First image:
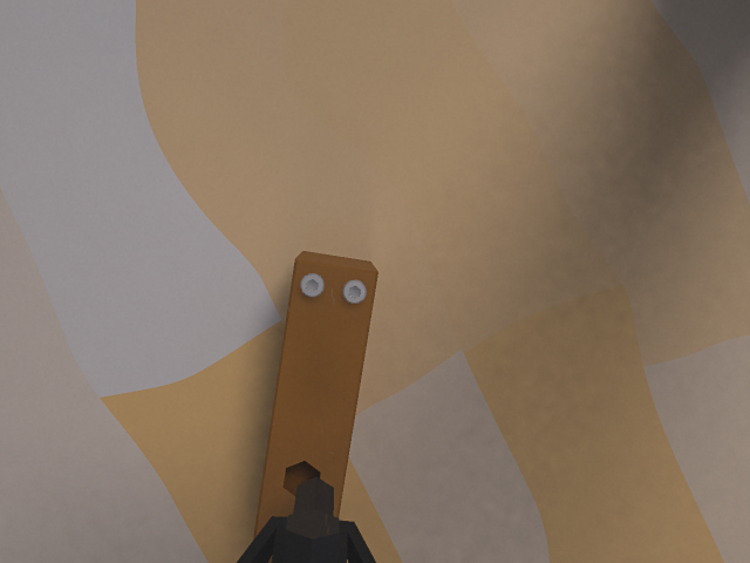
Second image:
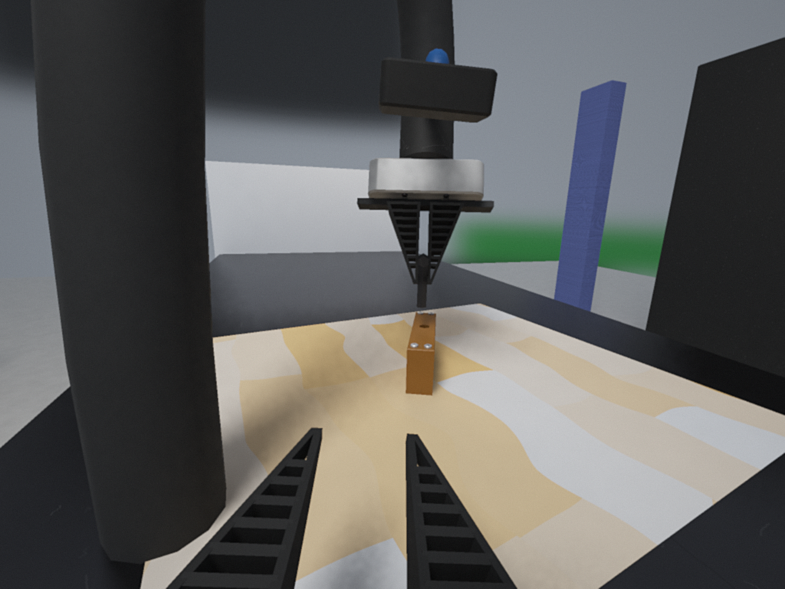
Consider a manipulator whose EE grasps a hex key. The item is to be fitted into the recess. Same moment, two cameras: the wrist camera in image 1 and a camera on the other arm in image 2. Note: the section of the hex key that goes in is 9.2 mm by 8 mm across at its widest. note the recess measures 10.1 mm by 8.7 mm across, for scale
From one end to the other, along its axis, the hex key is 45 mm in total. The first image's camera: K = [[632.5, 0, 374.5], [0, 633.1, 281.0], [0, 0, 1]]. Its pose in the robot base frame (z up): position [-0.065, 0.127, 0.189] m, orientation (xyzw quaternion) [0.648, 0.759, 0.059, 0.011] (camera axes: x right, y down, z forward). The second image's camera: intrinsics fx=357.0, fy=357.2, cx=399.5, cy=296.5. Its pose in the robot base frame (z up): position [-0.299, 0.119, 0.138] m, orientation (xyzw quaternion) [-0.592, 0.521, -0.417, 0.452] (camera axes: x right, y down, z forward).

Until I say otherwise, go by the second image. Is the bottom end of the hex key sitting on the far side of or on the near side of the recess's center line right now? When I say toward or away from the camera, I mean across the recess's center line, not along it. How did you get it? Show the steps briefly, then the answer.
The second image: leading end at (421, 306), recess at (424, 326)
The first image: leading end at (314, 495), recess at (301, 479)
Let g be the gap along the axis, d the offset away from the second image's camera, and s the offset to the right in the second image
s ≈ -3.3 mm
In the second image it looks 16.6 mm out along the axis: 0.95 g + 0.32 d = 16.6
In the first image it looks 2.9 mm out along the axis: 0.4 g + 0.92 d + 0.01 s = 2.9
Solving: g = 19.2 mm, d = -5.2 mm
So: Near side

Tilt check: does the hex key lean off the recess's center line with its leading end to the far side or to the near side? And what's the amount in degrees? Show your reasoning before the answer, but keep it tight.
If it were straight, the hex key would be seen about 75° from end-on
It's seen about 75° from end-on
Its tail end leans 75 - 75 = 0°
So: 0 degrees

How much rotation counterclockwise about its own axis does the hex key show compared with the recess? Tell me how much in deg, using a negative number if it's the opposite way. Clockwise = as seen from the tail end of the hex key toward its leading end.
4

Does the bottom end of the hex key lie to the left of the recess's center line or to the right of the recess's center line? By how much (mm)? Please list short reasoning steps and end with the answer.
Leading end at (421, 306), recess at (424, 326)
Gap along the axis ≈ 19.3 mm
Pushed straight in, it lands at (420, 328)
Its miss has a component of 3.8 px left
Scale that way ≈ 1.14 px/mm
Offset = 3.8 / 1.14 = 3.3 mm
So: 3.3 mm left
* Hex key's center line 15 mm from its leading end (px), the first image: (312, 529)
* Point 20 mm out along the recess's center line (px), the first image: (296, 518)
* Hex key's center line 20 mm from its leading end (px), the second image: (422, 283)
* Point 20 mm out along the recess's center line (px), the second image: (425, 304)
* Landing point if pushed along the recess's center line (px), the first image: (317, 461)

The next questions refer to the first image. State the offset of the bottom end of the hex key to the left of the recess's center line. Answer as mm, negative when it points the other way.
-3.4

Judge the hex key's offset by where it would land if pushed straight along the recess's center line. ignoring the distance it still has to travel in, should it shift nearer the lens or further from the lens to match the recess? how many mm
further from the lens, 5.1 mm
